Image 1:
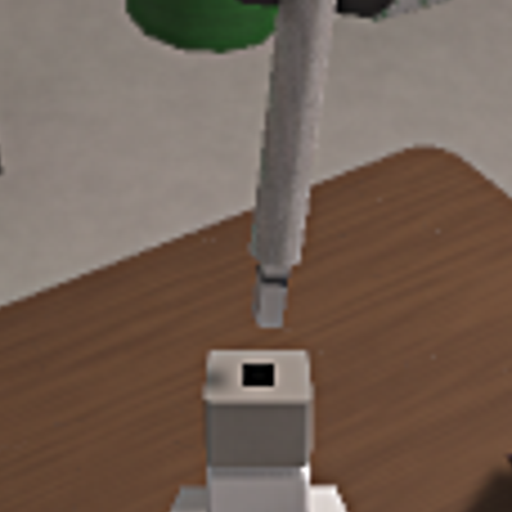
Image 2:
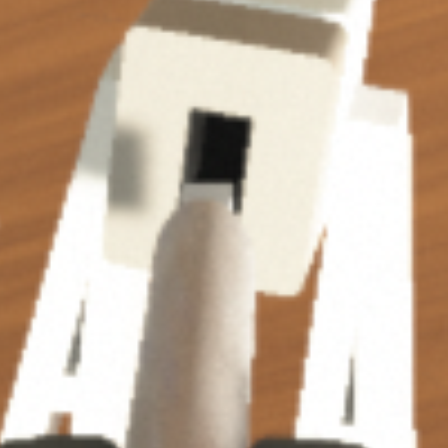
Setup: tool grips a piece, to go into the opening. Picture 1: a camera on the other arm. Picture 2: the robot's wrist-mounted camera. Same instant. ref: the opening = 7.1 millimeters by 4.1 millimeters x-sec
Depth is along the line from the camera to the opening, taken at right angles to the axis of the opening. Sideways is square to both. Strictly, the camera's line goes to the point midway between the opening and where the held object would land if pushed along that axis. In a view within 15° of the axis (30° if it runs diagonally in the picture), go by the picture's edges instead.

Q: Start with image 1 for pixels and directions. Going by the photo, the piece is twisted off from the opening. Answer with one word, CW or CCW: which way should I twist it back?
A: CW
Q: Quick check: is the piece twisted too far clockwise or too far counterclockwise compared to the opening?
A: counterclockwise
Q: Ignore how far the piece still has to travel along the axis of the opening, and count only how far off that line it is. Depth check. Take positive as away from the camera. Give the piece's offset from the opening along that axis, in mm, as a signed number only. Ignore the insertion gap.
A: -1.5
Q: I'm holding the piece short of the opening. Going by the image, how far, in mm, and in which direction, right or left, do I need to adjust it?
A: 1.1 mm, left
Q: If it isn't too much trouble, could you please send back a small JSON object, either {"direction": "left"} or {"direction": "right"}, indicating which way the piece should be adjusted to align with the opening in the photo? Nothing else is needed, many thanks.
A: {"direction": "left"}
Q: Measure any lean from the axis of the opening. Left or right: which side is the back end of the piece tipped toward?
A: Right
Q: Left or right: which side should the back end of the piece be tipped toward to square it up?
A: Left
